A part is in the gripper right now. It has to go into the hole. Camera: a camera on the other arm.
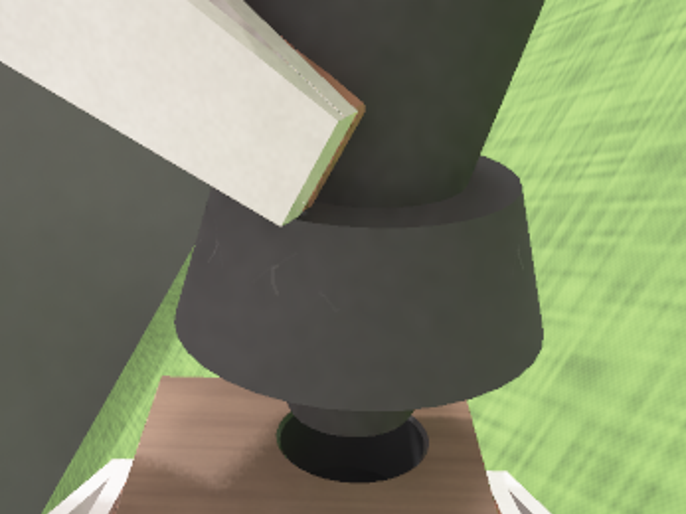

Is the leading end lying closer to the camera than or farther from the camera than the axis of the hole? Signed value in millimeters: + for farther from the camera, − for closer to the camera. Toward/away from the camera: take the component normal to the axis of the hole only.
0.5

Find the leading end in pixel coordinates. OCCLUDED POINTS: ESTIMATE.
(350, 402)

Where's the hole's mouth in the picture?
(352, 436)

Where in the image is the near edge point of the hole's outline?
(349, 480)

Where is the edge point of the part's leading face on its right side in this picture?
(412, 405)

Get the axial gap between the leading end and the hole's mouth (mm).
5.4

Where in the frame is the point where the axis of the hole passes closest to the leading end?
(354, 404)

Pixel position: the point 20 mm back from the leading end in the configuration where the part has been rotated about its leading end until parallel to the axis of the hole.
(360, 262)

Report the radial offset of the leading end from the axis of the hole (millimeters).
0.8

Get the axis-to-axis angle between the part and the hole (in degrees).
0
